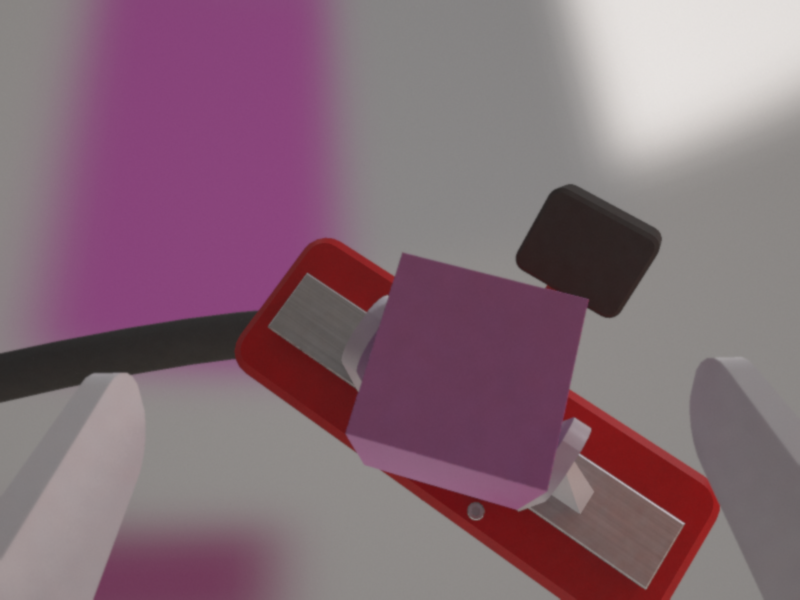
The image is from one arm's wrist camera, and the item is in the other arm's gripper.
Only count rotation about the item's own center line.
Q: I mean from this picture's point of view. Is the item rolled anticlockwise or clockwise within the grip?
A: Anticlockwise
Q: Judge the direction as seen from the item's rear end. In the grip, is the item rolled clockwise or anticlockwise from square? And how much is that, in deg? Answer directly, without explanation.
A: Clockwise, 19°
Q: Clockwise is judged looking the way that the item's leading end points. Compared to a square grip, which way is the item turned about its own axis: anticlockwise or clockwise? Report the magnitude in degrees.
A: Clockwise, 19°
